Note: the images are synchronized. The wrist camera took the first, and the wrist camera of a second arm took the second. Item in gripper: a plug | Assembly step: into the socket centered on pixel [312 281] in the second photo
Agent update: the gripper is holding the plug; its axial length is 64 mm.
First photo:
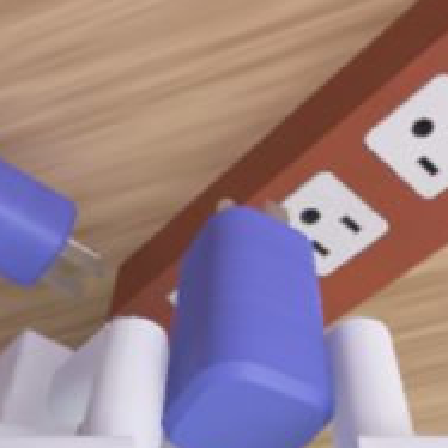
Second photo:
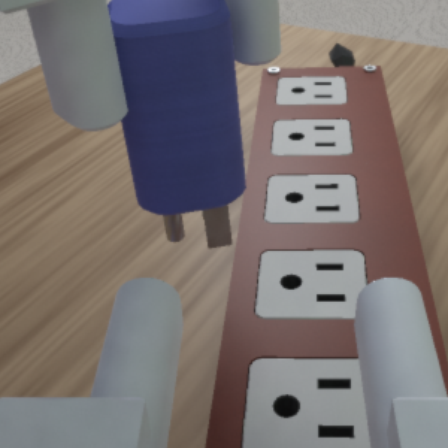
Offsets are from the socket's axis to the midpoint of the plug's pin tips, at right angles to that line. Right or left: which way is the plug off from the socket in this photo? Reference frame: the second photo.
It's off to the left.
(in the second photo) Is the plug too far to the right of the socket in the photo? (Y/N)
N
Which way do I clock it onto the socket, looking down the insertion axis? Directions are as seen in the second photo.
Clockwise
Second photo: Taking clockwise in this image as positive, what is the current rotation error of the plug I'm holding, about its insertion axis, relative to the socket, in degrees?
-13.9°
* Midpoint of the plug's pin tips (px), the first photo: x=246, y=214
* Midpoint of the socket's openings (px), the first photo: x=323, y=227
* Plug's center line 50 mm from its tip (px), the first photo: x=246, y=368
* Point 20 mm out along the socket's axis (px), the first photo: x=331, y=272
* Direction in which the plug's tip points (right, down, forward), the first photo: [0.00, -0.57, 0.82]
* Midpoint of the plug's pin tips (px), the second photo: x=198, y=234
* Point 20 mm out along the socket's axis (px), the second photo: x=310, y=225
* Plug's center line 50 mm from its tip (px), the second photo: x=172, y=60
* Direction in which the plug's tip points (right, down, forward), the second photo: [0.06, 0.85, 0.52]
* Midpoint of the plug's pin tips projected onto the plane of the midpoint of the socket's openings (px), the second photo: x=205, y=287
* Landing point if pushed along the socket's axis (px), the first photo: x=245, y=174
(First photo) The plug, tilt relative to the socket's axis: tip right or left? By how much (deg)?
Right, 0.7°
